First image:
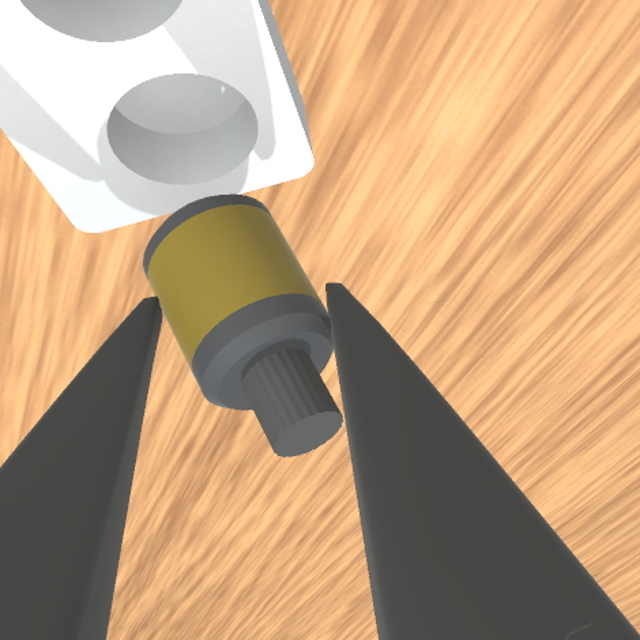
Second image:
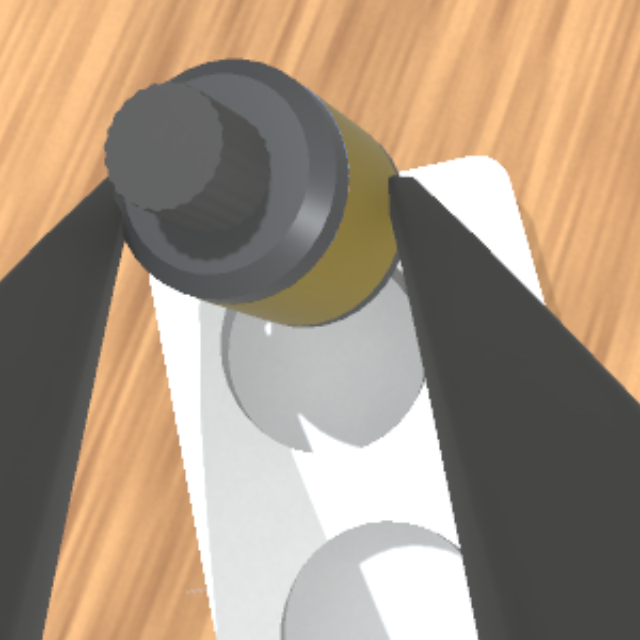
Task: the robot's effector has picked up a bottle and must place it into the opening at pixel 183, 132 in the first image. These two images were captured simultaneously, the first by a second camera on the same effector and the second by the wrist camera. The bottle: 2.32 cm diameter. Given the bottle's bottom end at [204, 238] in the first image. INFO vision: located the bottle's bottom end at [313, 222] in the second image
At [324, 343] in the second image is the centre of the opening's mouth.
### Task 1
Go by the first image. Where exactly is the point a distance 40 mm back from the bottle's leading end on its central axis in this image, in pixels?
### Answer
[305, 429]
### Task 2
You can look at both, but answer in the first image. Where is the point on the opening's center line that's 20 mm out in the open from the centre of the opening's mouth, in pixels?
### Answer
[193, 229]
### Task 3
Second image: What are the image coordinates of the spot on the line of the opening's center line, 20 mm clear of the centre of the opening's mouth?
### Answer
[320, 324]
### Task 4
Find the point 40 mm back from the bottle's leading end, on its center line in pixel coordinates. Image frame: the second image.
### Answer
[167, 147]
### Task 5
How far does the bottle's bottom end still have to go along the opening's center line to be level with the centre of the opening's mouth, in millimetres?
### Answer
12 mm
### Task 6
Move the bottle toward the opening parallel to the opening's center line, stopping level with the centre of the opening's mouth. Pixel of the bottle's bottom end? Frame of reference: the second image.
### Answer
[315, 239]
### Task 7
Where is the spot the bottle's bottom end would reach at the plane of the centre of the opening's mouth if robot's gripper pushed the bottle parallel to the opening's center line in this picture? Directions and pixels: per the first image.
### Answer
[198, 182]
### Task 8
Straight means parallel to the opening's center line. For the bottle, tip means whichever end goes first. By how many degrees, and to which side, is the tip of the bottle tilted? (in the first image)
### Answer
17.3° to the left
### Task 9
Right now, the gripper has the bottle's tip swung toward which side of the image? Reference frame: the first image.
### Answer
Left
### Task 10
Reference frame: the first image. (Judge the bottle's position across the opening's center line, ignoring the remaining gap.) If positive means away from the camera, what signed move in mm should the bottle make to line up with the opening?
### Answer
-12 mm
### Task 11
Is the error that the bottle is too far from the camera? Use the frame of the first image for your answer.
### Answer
Yes
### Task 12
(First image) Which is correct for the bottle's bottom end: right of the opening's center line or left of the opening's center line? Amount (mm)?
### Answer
Right, 2 mm
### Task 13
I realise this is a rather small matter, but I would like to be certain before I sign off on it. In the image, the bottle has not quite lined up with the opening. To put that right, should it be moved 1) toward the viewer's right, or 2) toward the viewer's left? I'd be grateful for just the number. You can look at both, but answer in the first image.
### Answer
2
